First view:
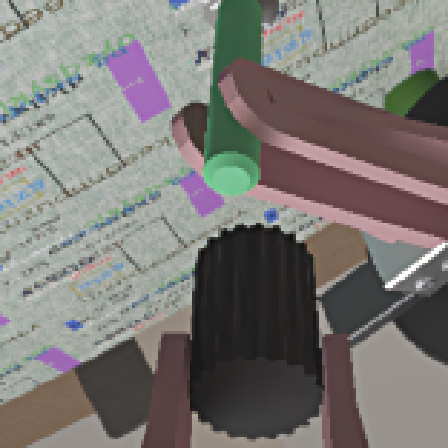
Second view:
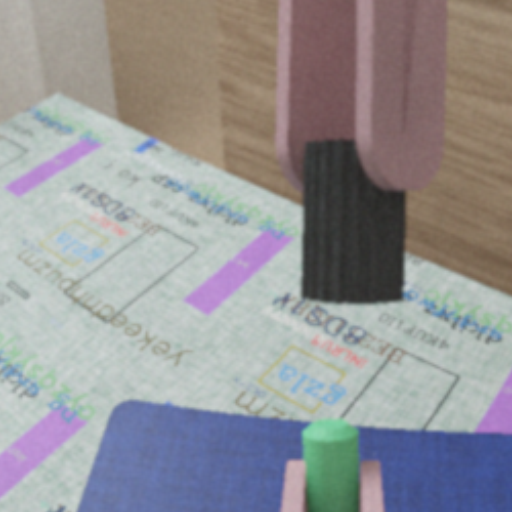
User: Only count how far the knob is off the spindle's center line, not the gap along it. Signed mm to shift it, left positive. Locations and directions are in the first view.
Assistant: 3.8 mm

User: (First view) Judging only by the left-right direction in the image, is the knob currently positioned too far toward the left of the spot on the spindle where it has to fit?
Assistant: No

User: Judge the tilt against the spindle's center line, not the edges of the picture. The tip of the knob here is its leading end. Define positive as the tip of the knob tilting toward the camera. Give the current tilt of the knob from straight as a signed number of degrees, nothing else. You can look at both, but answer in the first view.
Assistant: -3

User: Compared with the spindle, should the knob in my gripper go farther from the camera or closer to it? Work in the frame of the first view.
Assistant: It should go farther from the camera.

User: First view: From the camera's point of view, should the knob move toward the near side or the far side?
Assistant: Toward the far side.

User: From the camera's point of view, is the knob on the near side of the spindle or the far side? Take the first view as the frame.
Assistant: The near side.
